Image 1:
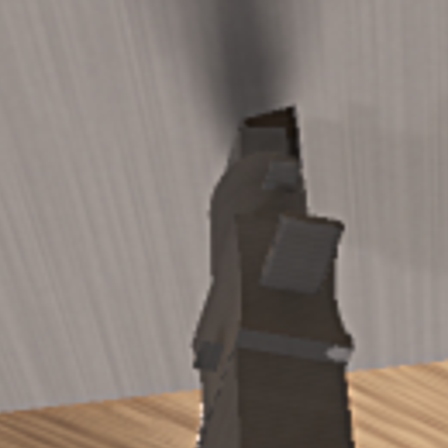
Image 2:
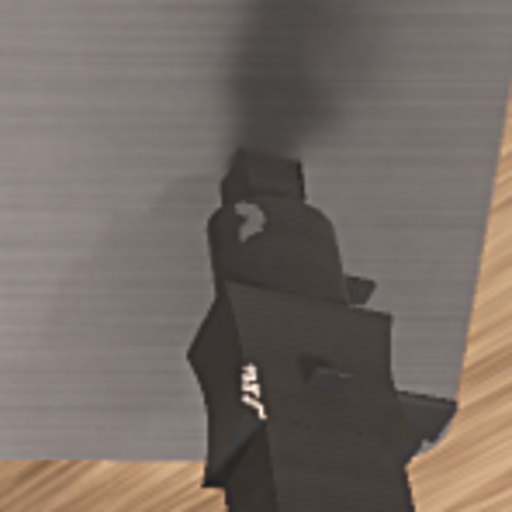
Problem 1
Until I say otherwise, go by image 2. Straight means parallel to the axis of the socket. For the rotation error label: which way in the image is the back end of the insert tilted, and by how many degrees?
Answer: Right, 7°
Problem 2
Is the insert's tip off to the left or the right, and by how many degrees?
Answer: The left, 7°
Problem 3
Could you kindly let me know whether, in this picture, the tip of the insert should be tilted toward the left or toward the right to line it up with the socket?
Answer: The tip should be tilted toward the right.
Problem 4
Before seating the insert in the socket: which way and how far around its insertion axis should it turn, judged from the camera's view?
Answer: counterclockwise 22°
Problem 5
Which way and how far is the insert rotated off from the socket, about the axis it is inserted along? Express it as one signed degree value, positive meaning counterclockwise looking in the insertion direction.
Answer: -22°
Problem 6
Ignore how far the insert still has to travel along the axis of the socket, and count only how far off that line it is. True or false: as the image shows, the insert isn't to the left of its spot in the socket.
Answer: False
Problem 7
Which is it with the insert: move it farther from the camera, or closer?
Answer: Move it farther from the camera, 1.9 mm.
